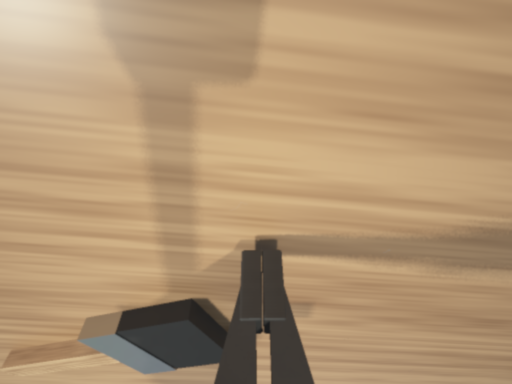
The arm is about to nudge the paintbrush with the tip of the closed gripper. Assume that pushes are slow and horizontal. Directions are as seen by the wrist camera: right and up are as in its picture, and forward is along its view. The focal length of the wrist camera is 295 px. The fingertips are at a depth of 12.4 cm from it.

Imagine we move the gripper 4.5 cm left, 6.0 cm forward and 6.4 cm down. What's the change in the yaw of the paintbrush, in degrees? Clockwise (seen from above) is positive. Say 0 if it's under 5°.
12

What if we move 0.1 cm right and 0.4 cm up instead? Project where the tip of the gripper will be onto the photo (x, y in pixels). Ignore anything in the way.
[264, 248]
